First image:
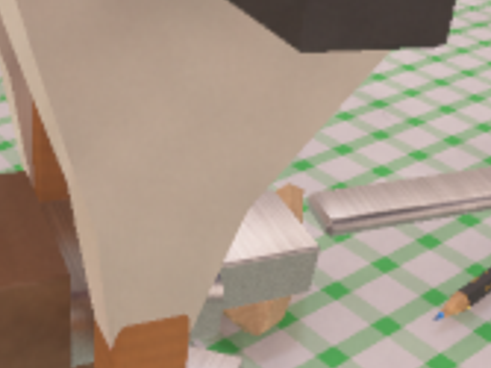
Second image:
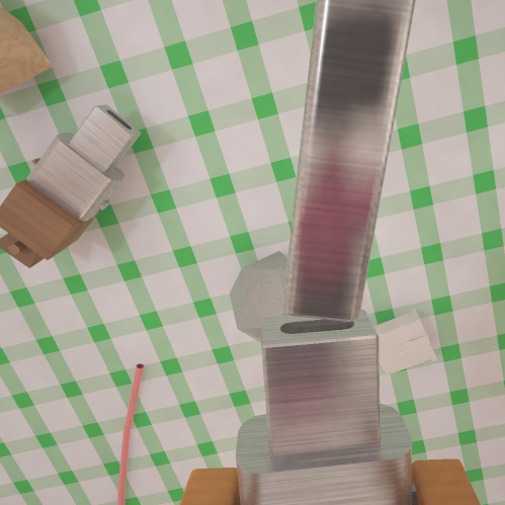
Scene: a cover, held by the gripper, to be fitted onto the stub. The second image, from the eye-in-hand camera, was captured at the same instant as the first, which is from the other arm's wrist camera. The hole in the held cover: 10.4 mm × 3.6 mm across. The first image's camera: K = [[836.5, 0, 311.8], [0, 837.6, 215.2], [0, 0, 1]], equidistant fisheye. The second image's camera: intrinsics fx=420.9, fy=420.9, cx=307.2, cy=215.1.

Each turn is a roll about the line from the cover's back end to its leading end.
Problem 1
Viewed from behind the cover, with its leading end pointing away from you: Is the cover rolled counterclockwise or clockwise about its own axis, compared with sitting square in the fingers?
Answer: clockwise

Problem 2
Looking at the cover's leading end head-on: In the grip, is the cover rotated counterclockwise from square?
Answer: yes

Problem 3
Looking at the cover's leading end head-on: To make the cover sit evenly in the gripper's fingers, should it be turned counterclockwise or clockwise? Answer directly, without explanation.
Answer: clockwise
